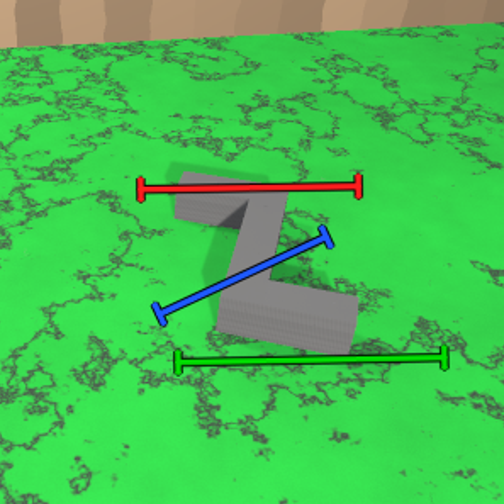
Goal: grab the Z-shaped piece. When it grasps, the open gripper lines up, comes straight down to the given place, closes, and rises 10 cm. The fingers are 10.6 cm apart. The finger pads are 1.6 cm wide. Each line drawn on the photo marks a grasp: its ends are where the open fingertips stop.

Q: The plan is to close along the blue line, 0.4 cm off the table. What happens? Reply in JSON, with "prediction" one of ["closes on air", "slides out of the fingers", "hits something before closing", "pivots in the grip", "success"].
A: {"prediction": "success"}
